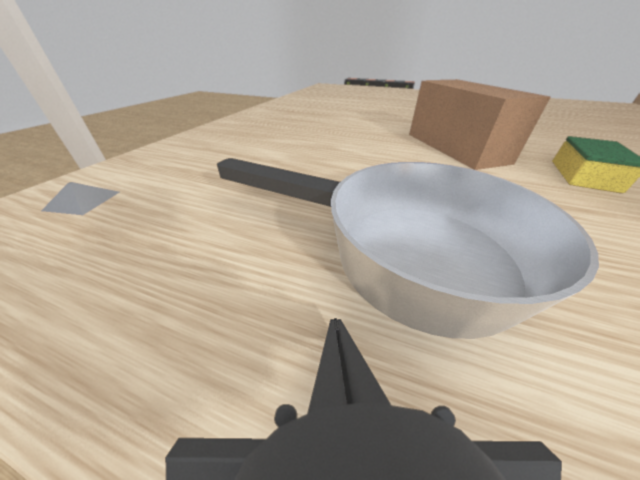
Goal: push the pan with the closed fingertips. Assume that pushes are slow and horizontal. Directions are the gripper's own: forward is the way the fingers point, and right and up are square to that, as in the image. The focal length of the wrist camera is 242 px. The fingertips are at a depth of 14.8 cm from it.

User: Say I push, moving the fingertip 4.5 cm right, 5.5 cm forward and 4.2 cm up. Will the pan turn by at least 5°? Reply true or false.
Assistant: true
